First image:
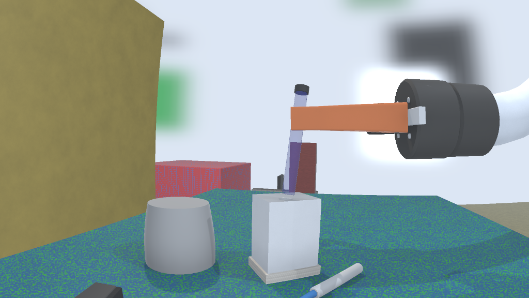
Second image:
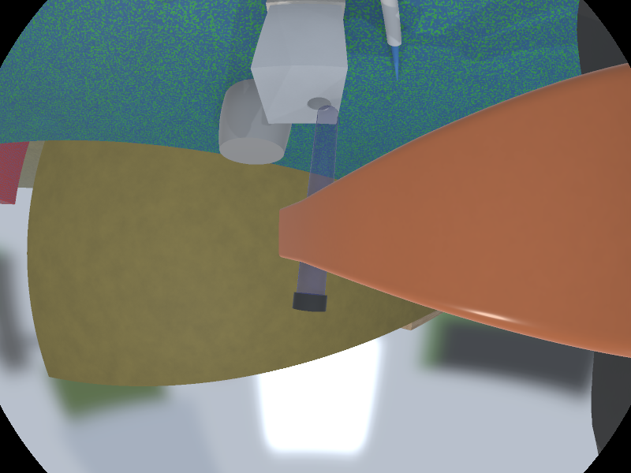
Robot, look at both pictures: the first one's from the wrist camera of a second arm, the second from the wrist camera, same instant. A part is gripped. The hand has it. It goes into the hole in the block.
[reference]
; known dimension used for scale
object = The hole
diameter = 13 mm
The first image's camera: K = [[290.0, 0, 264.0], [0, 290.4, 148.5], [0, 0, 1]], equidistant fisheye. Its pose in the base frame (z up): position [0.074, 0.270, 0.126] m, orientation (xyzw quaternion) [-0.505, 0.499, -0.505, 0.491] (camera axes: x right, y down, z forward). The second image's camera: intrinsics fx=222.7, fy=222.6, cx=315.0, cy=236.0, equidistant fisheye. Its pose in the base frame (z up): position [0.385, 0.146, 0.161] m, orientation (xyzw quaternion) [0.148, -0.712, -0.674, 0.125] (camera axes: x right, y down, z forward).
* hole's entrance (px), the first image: (285, 198)
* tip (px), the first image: (288, 194)
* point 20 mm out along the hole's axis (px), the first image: (286, 177)
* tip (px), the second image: (328, 111)
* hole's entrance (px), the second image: (319, 104)
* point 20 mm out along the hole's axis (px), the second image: (318, 132)
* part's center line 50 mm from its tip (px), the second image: (320, 188)
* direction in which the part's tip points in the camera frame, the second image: [0.09, -0.97, 0.22]
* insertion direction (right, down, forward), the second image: [0.02, -1.00, 0.06]
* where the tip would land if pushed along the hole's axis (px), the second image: (328, 105)
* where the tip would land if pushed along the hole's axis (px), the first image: (287, 199)
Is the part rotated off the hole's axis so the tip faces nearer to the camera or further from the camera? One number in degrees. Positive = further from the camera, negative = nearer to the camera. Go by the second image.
10
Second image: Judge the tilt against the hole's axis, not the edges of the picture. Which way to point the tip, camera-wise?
Toward the camera.
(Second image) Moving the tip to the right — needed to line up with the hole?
no
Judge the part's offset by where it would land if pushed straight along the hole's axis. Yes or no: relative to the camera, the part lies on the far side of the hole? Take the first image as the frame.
No
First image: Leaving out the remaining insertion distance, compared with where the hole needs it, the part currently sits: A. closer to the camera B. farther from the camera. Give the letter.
A
